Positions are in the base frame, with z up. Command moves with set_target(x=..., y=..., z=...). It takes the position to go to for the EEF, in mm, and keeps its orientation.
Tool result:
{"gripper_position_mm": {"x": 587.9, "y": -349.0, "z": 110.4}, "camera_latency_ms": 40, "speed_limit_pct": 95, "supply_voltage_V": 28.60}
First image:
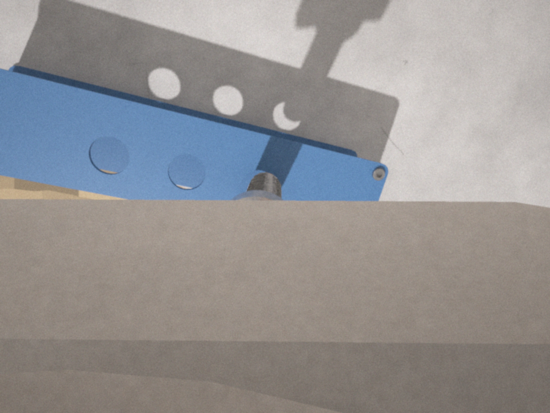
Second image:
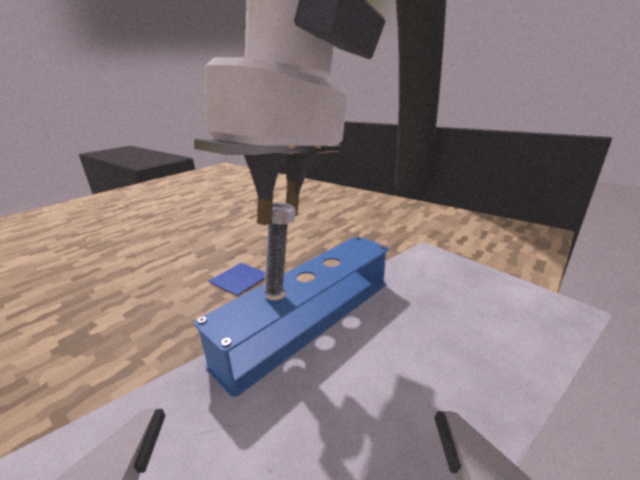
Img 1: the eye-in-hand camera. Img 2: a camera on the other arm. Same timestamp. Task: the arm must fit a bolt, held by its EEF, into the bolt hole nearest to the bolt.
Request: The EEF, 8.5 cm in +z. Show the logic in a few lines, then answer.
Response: Now at {"x": 587.9, "y": -349.0, "z": 110.4}
Move by {"x": 0.0, "y": 0.0, "z": 85.0}
x: 587.9 + 0.0 = 587.9
y: -349.0 + 0.0 = -349.0
z: 110.4 + 85.0 = 195.4
Answer: set_target(x=587.9, y=-349.0, z=195.4)
